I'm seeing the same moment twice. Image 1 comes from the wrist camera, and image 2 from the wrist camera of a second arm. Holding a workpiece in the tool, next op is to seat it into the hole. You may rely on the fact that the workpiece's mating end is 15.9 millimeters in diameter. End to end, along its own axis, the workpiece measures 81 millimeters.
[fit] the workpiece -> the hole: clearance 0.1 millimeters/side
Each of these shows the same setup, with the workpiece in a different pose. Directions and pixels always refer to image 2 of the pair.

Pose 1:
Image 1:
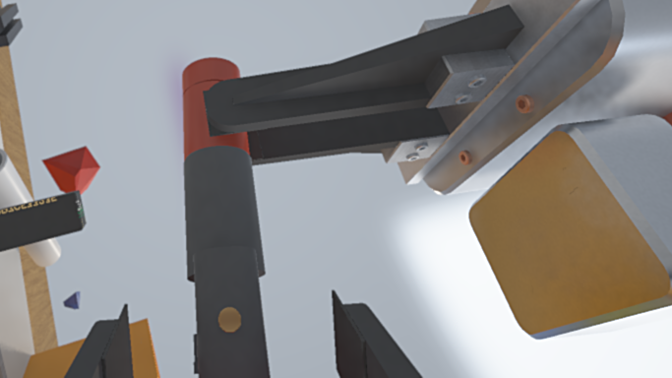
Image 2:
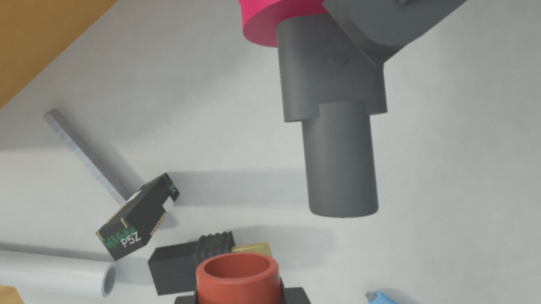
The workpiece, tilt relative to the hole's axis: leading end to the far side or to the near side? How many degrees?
1° to the far side

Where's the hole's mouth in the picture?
x=237, y=265

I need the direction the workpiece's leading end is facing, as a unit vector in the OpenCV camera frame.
[0.08, 1.00, -0.03]

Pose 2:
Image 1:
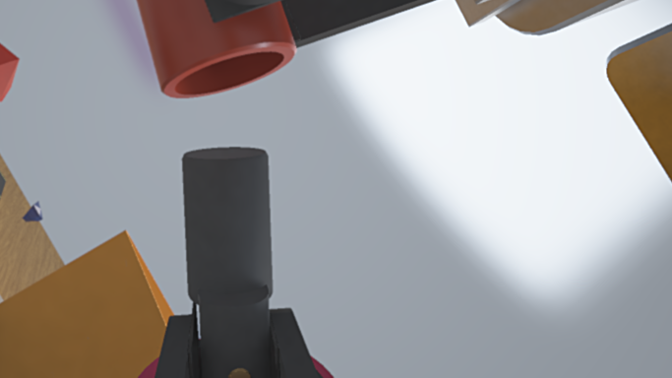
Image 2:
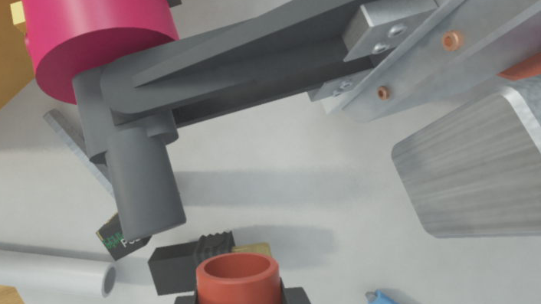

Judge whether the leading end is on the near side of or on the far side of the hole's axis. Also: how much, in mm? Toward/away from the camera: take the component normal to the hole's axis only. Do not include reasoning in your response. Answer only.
4.4 mm to the far side

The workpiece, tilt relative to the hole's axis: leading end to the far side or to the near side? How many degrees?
15° to the near side

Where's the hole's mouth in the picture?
x=237, y=265

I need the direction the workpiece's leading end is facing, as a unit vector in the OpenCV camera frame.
[0.31, 0.91, -0.27]

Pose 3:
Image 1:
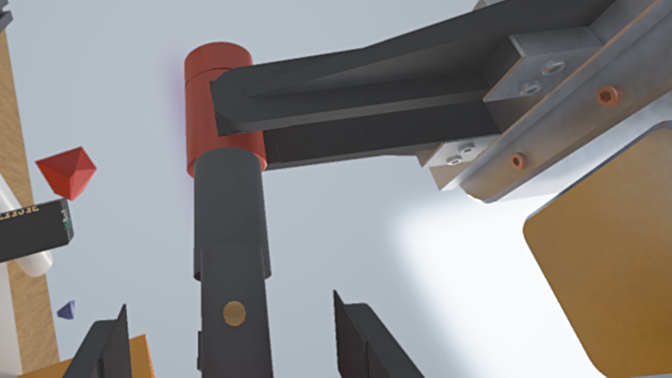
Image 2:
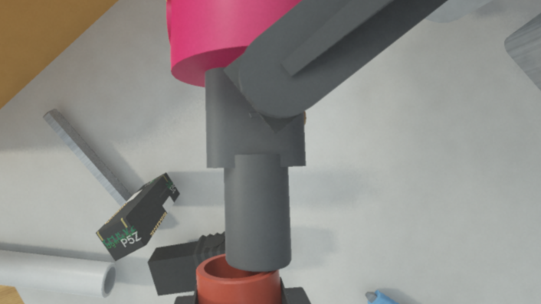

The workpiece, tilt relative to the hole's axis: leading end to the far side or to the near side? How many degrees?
2° to the near side

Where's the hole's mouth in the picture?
x=237, y=265

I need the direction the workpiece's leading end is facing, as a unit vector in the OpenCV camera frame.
[0.02, 1.00, -0.07]

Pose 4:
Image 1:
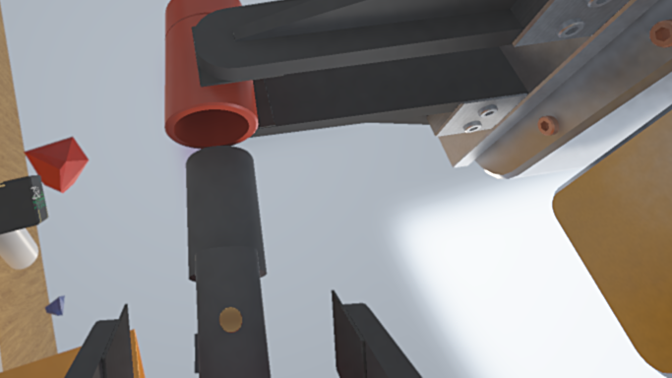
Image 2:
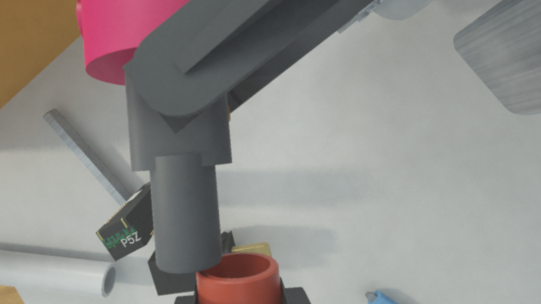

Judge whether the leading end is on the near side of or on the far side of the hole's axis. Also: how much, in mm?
0.4 mm to the near side

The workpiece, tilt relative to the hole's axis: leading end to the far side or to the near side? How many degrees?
0°

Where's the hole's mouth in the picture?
x=237, y=265

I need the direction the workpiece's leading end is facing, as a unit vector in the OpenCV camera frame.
[0.08, 1.00, -0.04]

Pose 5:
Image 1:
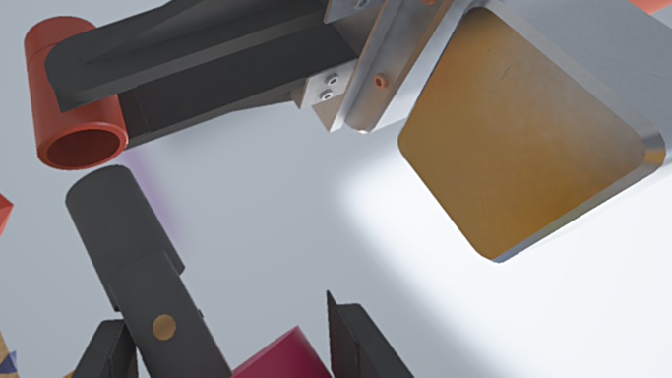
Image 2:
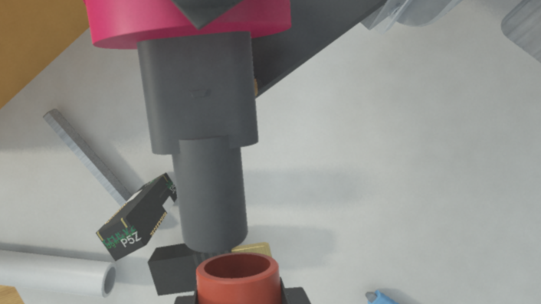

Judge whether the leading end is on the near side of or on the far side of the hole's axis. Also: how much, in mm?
0.4 mm to the near side

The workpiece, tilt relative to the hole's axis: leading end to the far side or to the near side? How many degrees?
14° to the far side

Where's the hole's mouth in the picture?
x=237, y=265

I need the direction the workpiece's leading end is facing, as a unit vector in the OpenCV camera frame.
[0.10, 0.98, 0.19]
